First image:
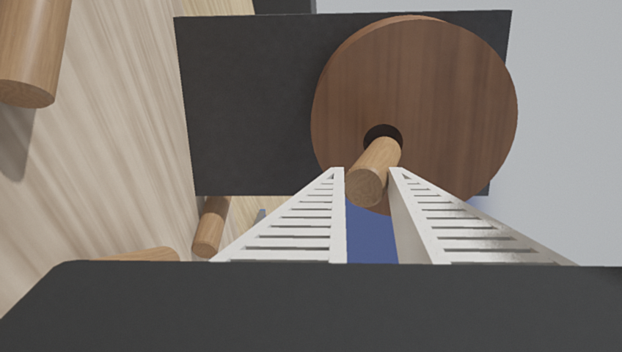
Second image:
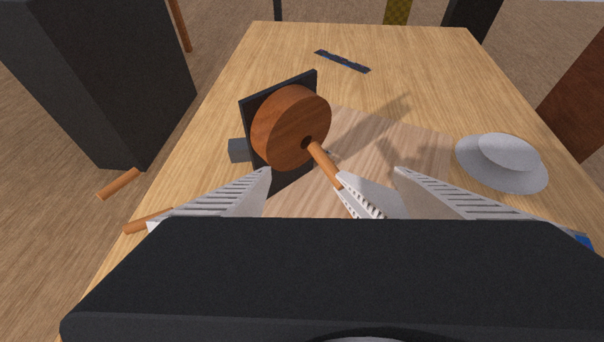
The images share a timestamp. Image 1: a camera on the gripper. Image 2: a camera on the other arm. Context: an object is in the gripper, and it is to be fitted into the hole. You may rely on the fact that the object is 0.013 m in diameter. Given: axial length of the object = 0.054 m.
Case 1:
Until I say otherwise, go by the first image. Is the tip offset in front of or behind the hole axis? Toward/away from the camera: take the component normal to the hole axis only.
Behind
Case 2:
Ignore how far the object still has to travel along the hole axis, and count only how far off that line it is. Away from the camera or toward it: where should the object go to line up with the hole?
Toward it
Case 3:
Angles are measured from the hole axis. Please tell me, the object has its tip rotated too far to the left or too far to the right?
Too far to the right.
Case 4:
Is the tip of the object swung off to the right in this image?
Yes.
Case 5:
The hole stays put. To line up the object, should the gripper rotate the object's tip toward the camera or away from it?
Rotate the tip 11° toward the camera.
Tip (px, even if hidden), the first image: [384, 152]
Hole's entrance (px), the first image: [383, 143]
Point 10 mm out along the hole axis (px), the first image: [385, 151]
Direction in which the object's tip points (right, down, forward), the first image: [0.26, -0.24, 0.93]
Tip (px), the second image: [312, 145]
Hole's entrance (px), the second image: [306, 142]
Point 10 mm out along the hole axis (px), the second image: [313, 147]
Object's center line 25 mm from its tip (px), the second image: [326, 163]
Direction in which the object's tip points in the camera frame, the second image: [-0.52, -0.76, 0.38]
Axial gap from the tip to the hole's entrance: 7 mm
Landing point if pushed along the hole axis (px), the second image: [307, 141]
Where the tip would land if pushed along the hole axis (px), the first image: [383, 146]
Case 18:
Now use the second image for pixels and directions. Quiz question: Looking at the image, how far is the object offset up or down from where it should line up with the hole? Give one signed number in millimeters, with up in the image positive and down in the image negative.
+1 mm
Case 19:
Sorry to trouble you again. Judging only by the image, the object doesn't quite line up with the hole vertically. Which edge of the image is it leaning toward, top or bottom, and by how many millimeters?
Top, 1 mm
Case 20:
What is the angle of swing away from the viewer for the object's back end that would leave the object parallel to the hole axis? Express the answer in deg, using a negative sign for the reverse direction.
-5
